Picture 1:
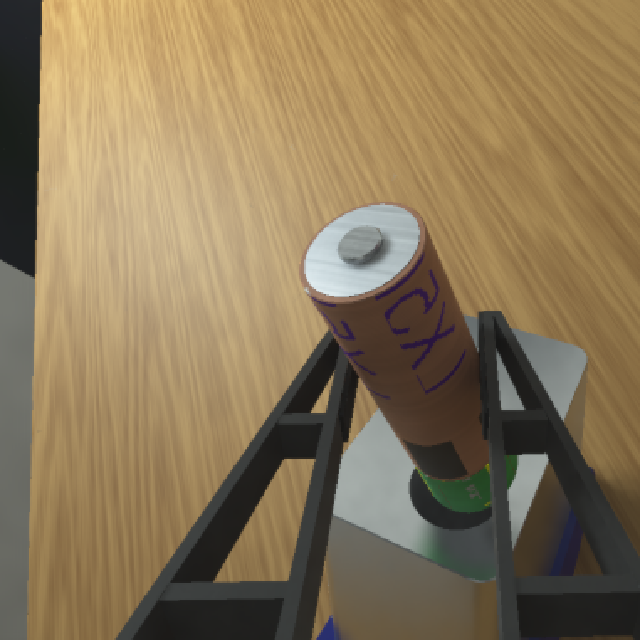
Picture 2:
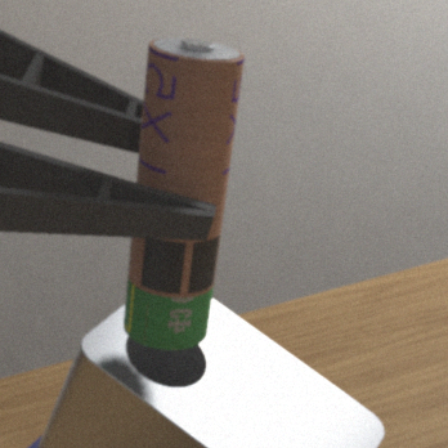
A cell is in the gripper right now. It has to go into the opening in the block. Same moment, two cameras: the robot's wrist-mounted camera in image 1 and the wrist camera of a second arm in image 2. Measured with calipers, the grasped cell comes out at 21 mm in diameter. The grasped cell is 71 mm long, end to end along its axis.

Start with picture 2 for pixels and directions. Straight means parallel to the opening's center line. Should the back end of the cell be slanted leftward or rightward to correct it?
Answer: It should be slanted rightward.

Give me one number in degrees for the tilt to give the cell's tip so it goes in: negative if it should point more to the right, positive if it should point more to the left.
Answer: +17°

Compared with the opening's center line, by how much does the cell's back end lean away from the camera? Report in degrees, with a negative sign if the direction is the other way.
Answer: 12

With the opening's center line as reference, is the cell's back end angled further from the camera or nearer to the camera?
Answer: Further

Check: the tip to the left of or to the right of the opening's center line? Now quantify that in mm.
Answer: Left, 3.1 mm

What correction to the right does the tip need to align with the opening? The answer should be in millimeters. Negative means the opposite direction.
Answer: 3.1

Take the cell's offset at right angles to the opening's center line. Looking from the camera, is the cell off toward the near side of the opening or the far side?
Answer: Near side

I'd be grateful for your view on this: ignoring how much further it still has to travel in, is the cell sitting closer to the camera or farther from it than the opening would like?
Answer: closer
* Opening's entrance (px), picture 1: (457, 484)
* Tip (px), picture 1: (471, 462)
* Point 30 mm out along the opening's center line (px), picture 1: (454, 382)
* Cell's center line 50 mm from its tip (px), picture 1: (401, 324)
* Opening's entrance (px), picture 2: (166, 354)
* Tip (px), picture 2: (165, 329)
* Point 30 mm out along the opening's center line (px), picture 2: (207, 273)
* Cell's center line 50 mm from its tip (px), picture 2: (187, 136)
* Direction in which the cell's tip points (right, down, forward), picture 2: [-0.14, 0.89, 0.43]
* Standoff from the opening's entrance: 11.2 mm
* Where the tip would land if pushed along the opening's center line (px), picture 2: (151, 359)
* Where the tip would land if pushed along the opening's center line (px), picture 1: (472, 499)

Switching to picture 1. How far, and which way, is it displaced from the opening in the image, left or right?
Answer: 3.4 mm right

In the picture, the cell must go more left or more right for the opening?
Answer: More left
